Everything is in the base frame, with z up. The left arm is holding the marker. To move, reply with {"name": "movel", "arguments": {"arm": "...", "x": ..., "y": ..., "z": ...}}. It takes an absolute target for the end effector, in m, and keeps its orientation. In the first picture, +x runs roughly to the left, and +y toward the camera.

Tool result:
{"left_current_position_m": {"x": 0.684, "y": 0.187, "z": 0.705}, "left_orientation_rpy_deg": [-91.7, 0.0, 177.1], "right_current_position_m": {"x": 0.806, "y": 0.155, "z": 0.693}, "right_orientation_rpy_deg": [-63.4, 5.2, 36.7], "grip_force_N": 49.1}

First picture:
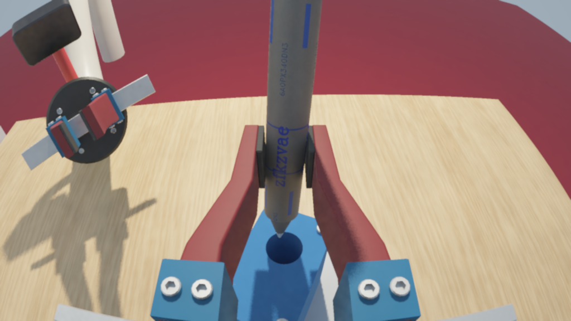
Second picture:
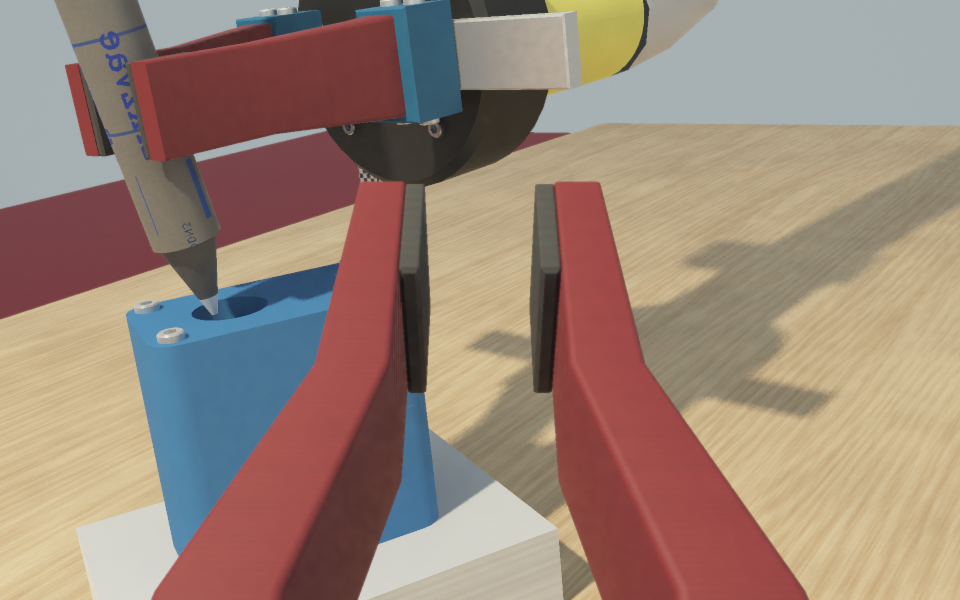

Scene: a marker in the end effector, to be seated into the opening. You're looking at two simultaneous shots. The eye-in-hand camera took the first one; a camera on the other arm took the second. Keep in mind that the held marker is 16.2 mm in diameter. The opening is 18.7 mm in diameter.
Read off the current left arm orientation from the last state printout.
[-91.7, 0.0, 177.1]
